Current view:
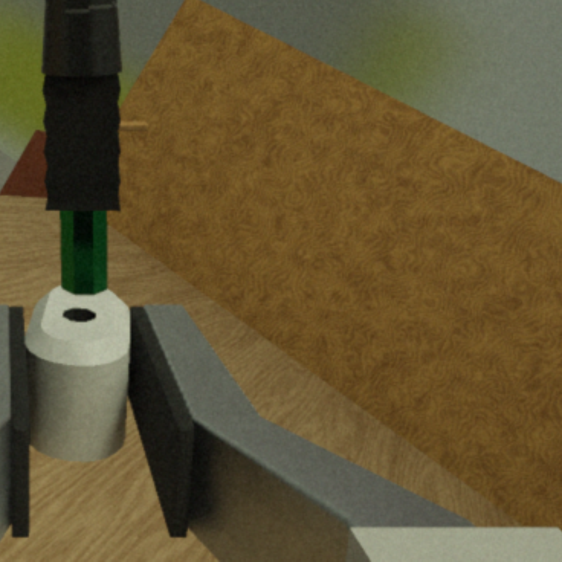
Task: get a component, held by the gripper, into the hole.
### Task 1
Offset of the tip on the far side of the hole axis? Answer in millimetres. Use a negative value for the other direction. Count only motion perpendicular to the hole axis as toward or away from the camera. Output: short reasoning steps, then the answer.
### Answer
Tip at (84, 286), hole at (79, 314)
Gap along the axis ≈ 18.7 mm
Pushed straight in, it lands at (79, 471)
Its miss has a component of 150.5 px toward the camera
Scale that way ≈ 4.31 px/mm
Offset = 150.5 / 4.31 = 34.9 mm
Answer: -34.9
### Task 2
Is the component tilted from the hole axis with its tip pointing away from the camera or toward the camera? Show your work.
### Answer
Tip at (84, 286)
20 mm back along its center line: (82, 62)
If it were straight, that would be at (90, 61)
The difference has a component of 0.7 px toward the camera
At about 1.09 px/mm, that's 0.7 / 1.09 = 0.6 mm
Its tail end leans asin(0.6 / 20) = 2° that way, so its tip points away from the camera
Answer: Away
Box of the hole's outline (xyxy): [62, 307, 96, 322]
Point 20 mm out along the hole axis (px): (82, 177)
